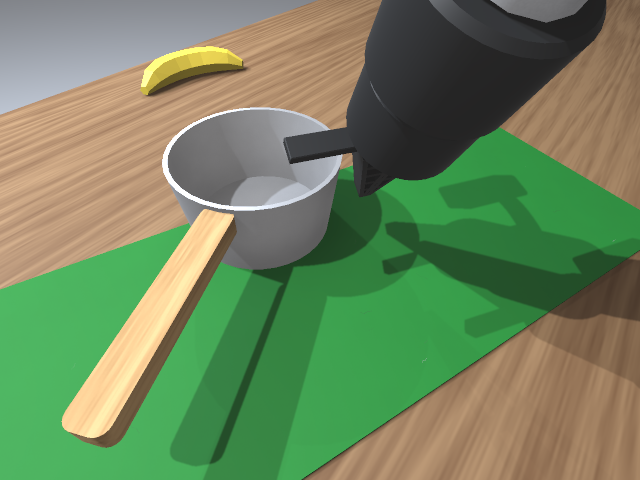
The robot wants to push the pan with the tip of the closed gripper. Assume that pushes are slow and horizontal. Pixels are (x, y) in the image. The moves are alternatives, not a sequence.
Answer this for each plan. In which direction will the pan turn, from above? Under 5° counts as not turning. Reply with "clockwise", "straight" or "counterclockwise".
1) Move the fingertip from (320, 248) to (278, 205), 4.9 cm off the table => straight
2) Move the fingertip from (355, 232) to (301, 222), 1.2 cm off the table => straight
